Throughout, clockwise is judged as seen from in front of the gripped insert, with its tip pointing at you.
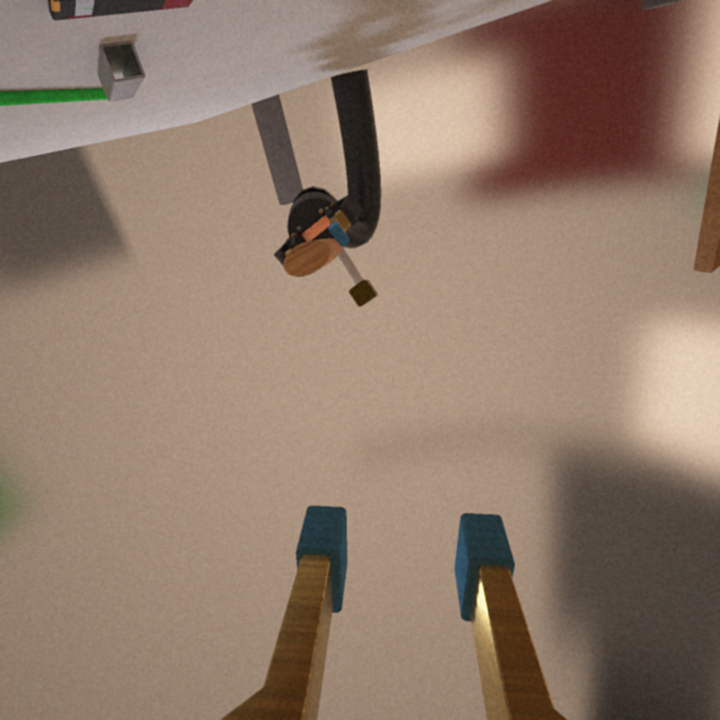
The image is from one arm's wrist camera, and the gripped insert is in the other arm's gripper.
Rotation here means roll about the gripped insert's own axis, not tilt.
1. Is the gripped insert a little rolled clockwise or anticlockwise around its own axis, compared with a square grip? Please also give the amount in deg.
clockwise, 9.3 deg
